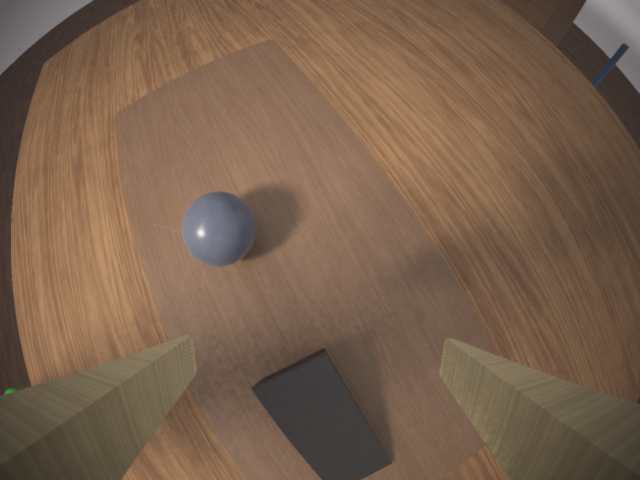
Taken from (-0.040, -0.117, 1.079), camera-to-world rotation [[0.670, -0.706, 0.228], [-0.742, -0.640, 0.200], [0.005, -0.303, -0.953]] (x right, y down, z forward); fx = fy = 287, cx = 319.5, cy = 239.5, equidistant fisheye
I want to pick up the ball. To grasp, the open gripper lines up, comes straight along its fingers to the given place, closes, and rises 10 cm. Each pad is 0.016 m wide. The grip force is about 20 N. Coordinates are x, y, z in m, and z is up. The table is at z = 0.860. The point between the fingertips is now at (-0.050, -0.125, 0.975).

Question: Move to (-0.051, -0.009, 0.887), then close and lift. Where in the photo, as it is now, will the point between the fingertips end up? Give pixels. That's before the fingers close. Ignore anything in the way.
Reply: (202, 235)

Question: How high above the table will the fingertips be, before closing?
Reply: 0.027 m

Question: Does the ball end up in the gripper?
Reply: Yes.

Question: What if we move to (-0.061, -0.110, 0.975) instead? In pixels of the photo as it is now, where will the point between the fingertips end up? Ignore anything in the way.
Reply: (266, 355)

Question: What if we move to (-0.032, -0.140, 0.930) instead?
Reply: (362, 345)
